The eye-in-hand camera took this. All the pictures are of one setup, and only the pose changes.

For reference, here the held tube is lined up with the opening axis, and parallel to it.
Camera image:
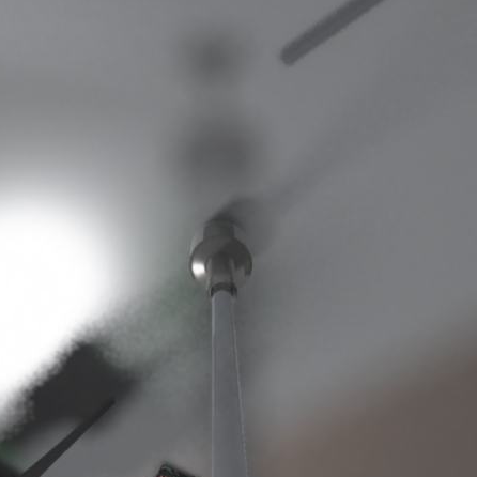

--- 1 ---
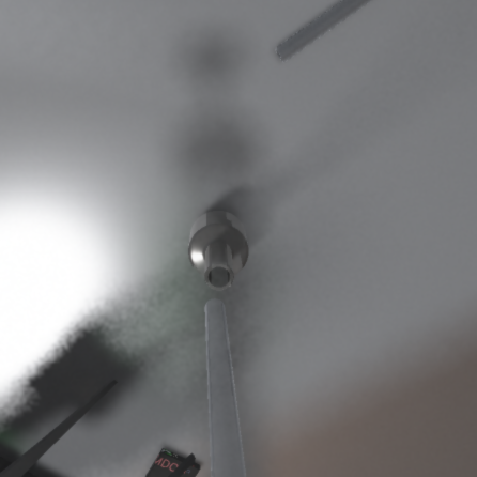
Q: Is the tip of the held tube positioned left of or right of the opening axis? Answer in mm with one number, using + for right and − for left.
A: -2

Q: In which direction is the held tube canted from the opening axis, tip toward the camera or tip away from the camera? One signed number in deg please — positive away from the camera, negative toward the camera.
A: 2

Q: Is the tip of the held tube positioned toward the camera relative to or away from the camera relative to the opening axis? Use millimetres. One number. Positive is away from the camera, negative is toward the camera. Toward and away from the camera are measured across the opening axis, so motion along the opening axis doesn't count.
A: 6
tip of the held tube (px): (214, 307)
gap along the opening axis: 20 mm

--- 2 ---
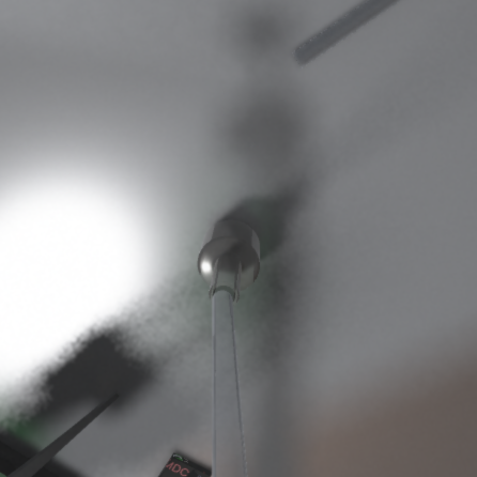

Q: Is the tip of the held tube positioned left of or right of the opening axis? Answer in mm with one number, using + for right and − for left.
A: 0

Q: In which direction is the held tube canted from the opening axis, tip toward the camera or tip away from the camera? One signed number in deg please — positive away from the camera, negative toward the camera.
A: 3

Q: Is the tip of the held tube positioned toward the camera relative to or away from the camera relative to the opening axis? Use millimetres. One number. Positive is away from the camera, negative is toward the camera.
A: -3
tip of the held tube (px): (222, 299)
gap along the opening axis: 9 mm

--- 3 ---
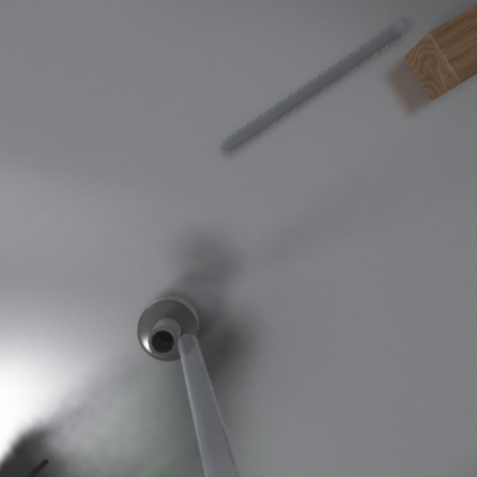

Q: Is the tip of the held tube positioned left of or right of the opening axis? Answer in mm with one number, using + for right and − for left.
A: 11

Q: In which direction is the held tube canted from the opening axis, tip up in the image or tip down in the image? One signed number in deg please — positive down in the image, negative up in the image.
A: -9

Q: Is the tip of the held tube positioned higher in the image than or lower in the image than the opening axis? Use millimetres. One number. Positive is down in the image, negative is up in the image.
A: -1
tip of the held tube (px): (187, 343)

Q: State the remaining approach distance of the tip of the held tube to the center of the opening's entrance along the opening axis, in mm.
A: Can't tell exactly from nearly end-on: about 0 to 26 mm. A side view would settle it.

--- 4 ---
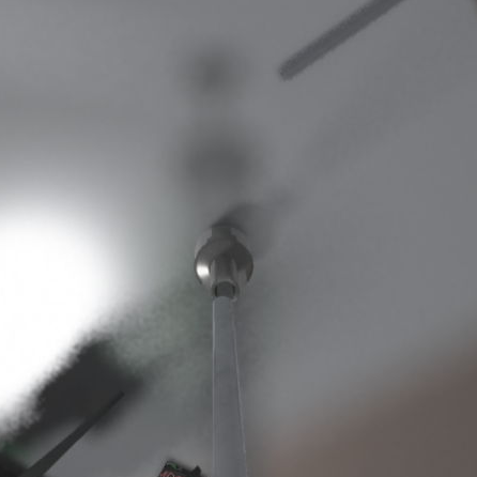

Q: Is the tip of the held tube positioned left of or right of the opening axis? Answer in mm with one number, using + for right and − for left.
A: -1

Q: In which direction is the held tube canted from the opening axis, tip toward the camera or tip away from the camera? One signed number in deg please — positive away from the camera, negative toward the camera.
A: 0

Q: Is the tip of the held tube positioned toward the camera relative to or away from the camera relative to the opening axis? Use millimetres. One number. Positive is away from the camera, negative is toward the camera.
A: -3
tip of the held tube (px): (222, 305)
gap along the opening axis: 22 mm

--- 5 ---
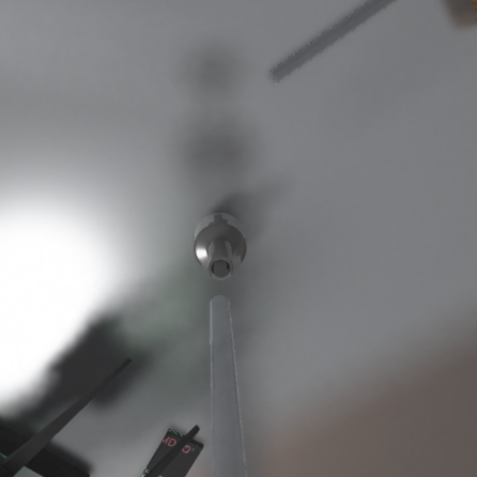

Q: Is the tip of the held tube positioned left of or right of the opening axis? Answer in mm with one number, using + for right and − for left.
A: -1

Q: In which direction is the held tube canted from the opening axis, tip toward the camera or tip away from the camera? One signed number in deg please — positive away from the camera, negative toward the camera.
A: 0

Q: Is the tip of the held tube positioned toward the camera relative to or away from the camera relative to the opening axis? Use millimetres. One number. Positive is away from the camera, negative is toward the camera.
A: -5
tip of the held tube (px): (219, 304)
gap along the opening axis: 57 mm

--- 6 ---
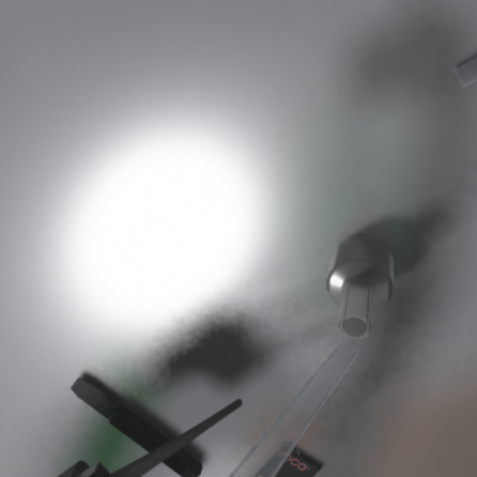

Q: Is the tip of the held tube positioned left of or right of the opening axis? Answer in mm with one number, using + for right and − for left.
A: -1

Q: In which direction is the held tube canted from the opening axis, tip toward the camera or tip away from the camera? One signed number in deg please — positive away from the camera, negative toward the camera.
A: 17

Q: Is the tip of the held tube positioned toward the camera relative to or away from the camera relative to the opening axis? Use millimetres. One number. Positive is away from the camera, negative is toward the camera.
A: -3
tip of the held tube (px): (348, 348)
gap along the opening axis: 19 mm

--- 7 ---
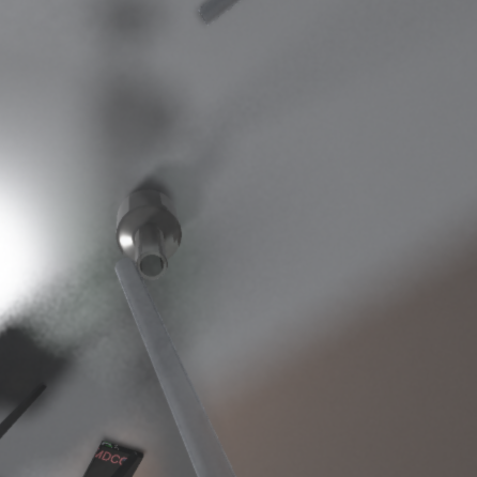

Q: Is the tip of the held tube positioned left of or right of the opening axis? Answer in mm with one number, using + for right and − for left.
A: -11

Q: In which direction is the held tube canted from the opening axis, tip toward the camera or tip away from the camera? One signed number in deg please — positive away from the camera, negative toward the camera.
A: -6

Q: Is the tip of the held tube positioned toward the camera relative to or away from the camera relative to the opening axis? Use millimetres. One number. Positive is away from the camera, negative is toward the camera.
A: -4
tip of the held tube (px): (125, 267)
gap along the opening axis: 8 mm
